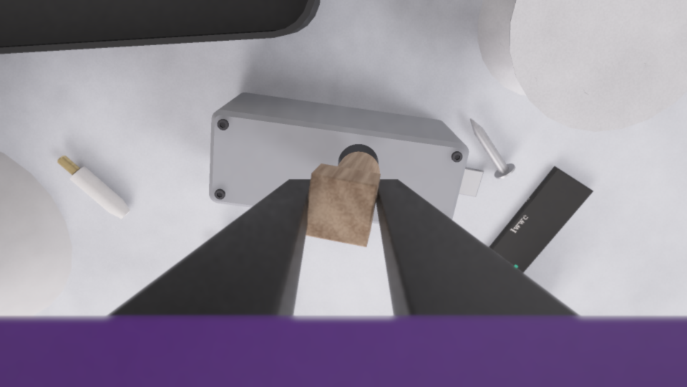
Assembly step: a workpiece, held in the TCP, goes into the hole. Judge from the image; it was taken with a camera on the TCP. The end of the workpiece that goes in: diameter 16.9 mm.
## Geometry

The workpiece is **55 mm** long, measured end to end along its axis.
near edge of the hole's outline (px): (356, 144)
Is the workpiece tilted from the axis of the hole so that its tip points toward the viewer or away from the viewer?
away
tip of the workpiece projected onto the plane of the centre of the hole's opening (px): (358, 163)
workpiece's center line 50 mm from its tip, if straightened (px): (364, 223)
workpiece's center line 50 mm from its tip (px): (341, 206)
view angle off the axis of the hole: 17°
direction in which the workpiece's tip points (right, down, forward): [0.14, -0.26, 0.96]
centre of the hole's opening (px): (358, 163)
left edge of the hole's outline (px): (338, 165)
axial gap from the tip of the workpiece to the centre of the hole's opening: 11 mm
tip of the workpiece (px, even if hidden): (359, 171)
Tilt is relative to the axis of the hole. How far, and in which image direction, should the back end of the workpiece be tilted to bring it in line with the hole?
7° to the right
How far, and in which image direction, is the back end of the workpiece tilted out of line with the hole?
7° to the left
